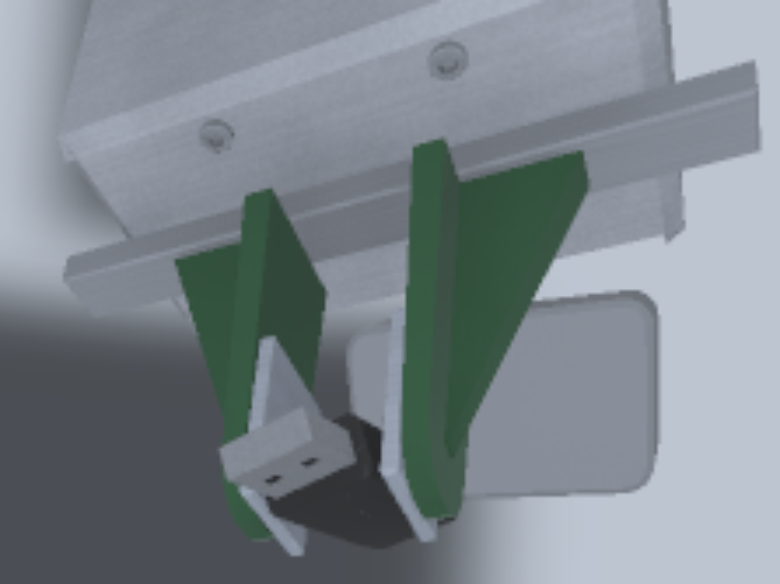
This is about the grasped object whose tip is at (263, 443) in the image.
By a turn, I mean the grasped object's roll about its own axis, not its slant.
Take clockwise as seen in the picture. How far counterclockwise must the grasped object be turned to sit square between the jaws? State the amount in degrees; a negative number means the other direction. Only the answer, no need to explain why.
-14

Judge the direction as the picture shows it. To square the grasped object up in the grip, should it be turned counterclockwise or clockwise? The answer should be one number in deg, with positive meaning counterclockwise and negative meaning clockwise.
-14

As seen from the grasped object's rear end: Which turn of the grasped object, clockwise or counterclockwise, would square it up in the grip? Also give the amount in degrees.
Counterclockwise, 14 deg
